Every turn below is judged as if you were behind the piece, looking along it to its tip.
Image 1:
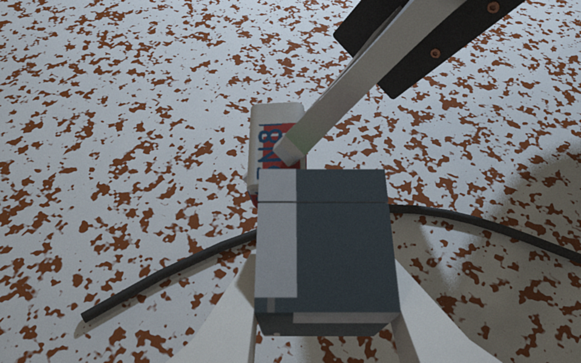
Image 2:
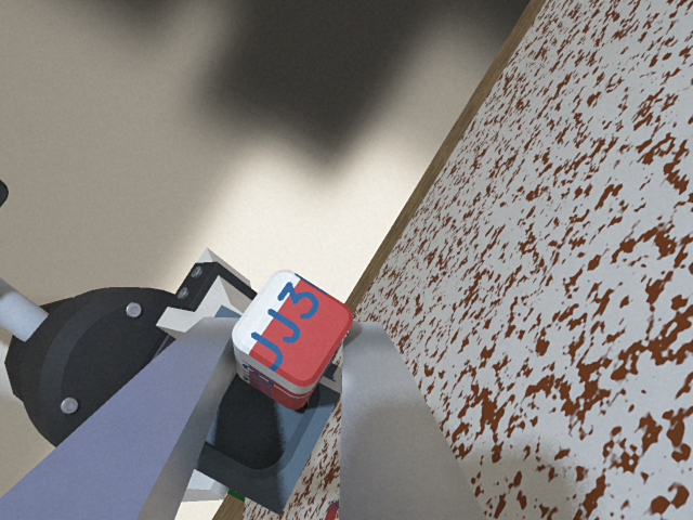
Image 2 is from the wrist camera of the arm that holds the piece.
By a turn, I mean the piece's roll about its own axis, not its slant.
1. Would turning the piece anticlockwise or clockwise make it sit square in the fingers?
Anticlockwise
